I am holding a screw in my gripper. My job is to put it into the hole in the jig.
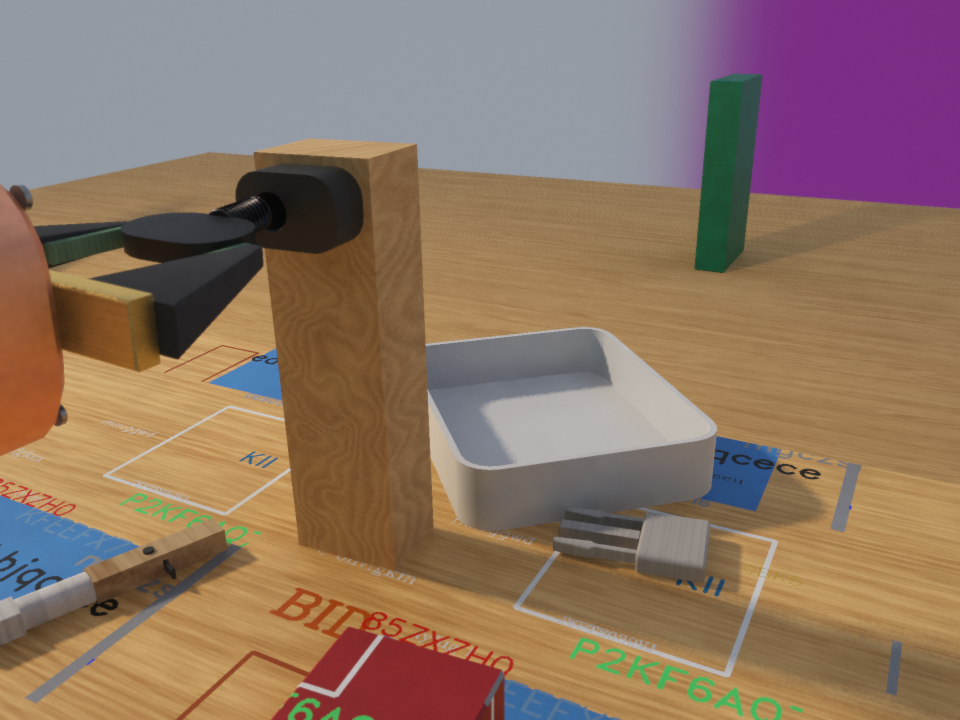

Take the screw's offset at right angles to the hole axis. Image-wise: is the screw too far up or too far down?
Too far up
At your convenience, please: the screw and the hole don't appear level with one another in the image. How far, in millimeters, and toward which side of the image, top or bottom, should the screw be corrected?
Toward the bottom, 1 mm
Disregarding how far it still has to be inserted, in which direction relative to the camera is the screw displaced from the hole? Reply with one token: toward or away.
away
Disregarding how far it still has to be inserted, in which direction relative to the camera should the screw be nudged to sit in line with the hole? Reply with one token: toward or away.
toward
